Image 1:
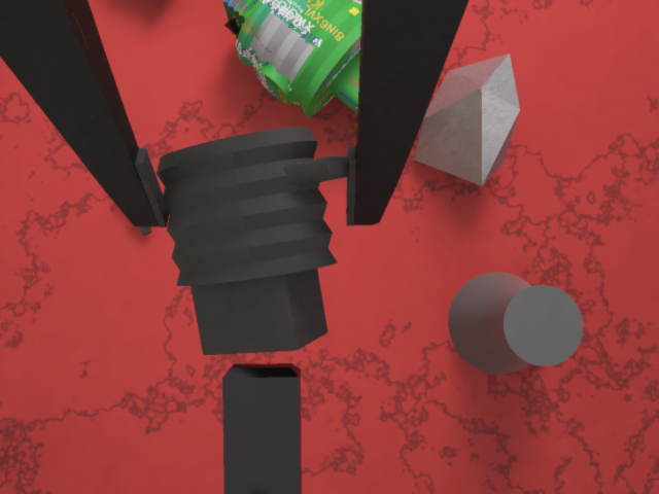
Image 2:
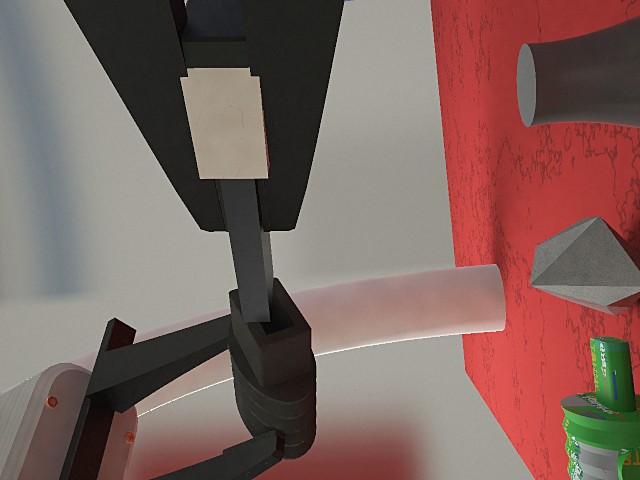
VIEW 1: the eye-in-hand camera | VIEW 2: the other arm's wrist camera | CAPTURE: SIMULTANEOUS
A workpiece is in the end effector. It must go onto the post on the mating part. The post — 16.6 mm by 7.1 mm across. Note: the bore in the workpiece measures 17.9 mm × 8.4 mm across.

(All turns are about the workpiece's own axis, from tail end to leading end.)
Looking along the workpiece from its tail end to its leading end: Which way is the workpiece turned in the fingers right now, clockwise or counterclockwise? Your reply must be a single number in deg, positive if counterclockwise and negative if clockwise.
-26

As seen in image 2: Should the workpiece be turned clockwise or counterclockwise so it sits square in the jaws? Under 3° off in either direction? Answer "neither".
clockwise

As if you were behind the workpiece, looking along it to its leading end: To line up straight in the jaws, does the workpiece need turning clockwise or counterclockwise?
counterclockwise

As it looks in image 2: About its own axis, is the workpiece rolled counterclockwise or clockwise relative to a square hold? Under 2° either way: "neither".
counterclockwise
